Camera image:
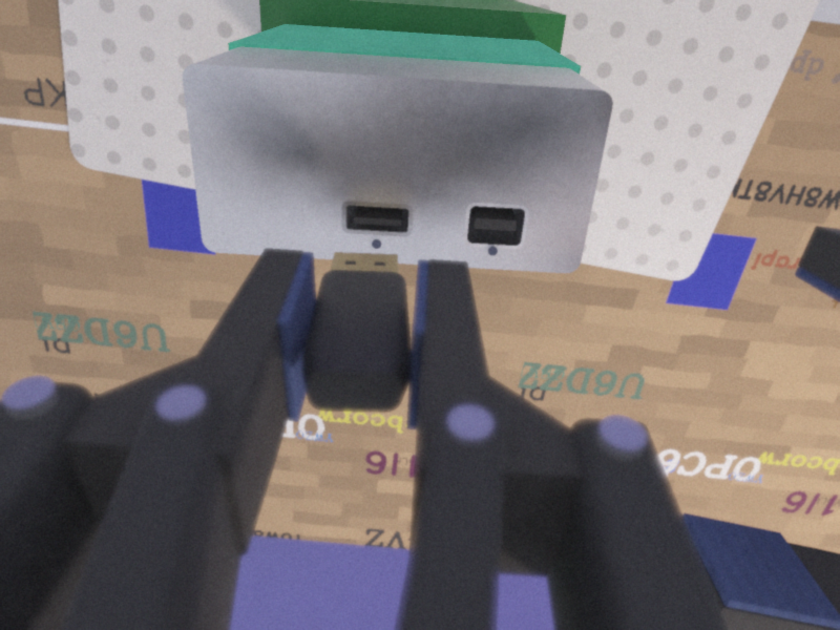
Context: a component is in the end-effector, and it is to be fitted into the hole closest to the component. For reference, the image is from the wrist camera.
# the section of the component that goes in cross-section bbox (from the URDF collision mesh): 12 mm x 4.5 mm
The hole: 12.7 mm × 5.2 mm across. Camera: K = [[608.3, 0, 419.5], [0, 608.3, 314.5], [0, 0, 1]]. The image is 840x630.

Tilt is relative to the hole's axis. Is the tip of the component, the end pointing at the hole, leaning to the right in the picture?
No
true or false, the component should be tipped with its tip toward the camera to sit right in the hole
true
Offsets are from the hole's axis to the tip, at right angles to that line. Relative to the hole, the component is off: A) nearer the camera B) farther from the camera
B
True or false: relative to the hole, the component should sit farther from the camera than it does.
False
